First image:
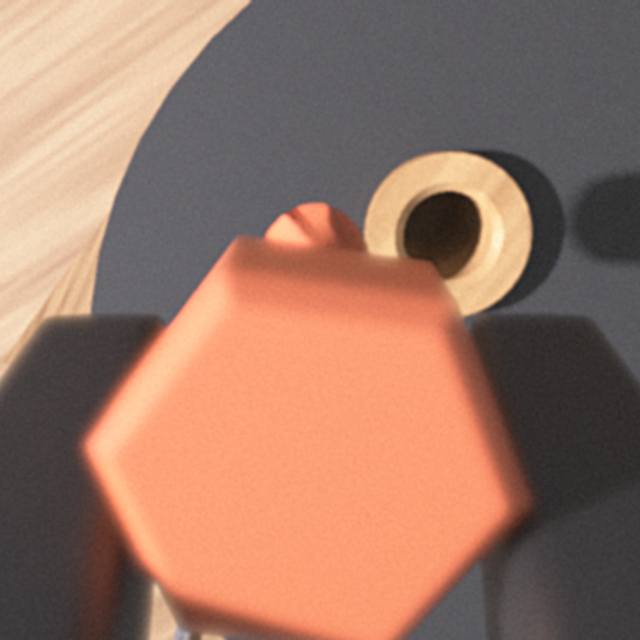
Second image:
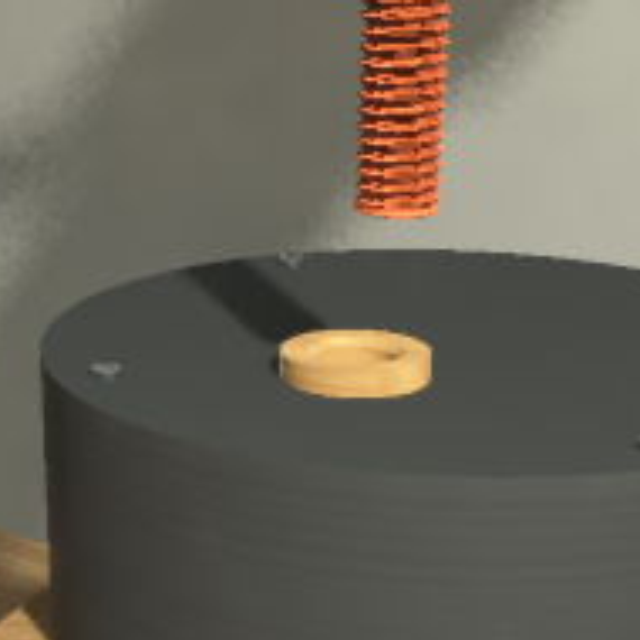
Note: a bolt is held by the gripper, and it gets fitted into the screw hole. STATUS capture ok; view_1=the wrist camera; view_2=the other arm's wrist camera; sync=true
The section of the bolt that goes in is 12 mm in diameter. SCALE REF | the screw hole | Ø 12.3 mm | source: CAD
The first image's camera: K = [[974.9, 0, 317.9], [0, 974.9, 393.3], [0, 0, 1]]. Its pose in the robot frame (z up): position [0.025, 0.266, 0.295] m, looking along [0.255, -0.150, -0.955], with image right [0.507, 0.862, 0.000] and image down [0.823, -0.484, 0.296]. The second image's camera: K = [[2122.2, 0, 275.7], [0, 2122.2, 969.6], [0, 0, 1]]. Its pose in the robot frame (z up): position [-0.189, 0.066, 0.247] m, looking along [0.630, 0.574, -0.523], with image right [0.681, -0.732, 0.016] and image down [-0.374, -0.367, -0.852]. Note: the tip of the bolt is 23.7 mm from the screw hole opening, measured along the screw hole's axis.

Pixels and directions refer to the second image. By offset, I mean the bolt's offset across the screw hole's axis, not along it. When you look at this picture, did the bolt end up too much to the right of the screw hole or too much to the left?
right

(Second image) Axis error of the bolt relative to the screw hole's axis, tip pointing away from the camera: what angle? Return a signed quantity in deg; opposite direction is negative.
0

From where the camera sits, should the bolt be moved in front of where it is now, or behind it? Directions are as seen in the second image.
behind

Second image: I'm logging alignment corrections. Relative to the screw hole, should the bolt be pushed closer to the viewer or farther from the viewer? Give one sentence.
It should be pushed farther from the viewer.
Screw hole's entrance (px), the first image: (448,237)
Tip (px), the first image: (315,256)
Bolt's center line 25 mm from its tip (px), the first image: (314,302)
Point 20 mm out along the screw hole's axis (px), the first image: (470,261)
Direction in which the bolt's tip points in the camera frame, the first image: [0.00, -0.30, 0.96]
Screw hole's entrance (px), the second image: (356,349)
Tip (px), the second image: (396,209)
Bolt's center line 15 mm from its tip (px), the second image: (401,91)
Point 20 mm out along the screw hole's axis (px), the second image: (361,209)
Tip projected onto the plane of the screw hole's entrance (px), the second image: (388,384)
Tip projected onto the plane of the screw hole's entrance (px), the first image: (315,228)

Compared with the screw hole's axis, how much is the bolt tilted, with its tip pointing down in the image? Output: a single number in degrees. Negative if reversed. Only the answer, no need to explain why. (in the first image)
0
